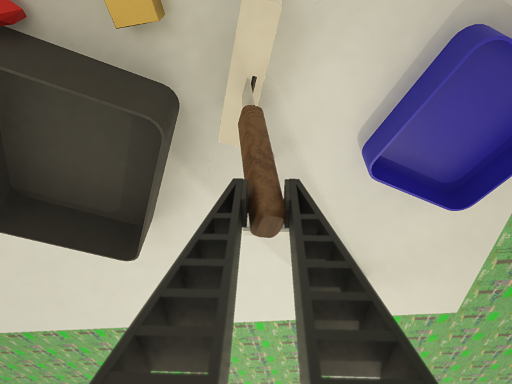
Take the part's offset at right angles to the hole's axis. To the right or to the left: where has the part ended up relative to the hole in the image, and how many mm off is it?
To the left, 5 mm
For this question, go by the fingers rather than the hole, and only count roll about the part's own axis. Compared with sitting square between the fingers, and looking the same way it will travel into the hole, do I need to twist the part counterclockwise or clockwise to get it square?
counterclockwise
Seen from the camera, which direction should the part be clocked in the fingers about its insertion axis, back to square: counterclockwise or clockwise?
counterclockwise
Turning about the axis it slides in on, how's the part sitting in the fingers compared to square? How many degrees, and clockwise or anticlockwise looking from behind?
17.4 degrees clockwise
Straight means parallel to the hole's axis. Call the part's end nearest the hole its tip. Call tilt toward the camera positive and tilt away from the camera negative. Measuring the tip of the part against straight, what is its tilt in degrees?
+1.8°
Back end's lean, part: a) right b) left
a
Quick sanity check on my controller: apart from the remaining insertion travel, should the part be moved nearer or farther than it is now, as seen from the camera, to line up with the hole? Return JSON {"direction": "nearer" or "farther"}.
{"direction": "farther"}
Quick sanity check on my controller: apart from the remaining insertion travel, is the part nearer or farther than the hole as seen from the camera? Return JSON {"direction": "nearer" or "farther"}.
{"direction": "nearer"}
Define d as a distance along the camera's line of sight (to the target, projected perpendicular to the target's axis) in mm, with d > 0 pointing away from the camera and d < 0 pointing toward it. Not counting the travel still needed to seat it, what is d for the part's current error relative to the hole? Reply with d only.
-2
